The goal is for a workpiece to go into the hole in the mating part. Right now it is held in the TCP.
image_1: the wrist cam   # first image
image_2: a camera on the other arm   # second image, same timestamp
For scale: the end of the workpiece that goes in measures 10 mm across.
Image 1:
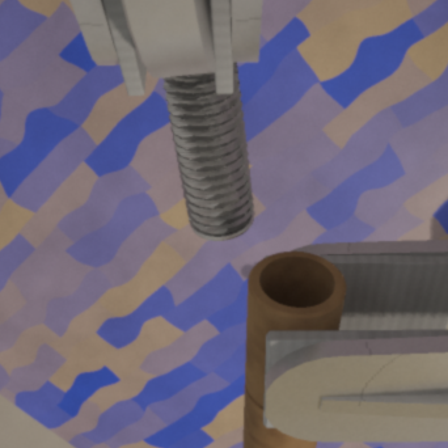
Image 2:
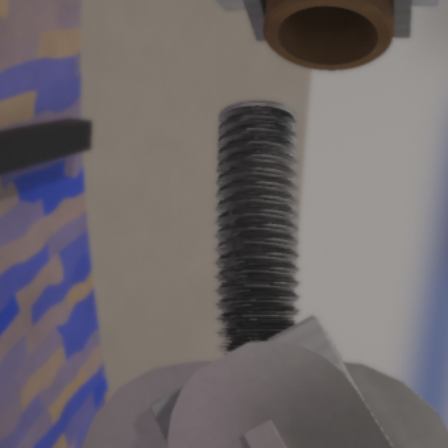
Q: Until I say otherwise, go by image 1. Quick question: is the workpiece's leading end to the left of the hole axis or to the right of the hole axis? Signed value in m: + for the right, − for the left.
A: -0.011
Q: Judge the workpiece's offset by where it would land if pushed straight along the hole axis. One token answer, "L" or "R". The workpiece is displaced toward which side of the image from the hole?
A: L
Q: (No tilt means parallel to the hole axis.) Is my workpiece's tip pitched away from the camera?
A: Yes.
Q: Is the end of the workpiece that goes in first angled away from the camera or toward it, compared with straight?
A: away
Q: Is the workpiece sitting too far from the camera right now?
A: Yes
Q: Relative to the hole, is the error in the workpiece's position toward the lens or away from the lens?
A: Away from the lens
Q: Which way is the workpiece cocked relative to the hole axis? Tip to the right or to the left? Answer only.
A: Right
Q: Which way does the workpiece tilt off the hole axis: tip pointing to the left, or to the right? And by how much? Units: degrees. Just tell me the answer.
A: Right, 6°
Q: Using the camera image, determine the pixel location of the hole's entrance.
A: [297, 280]
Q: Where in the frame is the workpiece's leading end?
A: [222, 220]
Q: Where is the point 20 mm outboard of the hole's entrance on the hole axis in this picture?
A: [309, 160]
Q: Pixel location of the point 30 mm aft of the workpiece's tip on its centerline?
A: [194, 34]
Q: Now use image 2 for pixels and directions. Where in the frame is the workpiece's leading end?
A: [257, 114]
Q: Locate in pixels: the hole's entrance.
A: [327, 37]
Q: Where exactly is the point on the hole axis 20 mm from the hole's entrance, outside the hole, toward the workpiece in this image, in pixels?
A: [318, 210]
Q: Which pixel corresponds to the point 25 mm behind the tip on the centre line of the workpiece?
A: [258, 321]
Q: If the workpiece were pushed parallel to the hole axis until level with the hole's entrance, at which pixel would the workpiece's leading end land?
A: [260, 91]
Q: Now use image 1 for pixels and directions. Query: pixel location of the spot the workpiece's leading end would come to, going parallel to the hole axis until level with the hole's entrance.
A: [222, 238]
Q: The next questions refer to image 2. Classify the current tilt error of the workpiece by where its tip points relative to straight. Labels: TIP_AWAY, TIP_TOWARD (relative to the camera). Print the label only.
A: TIP_TOWARD
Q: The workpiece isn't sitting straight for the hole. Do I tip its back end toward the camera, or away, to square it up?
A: Toward
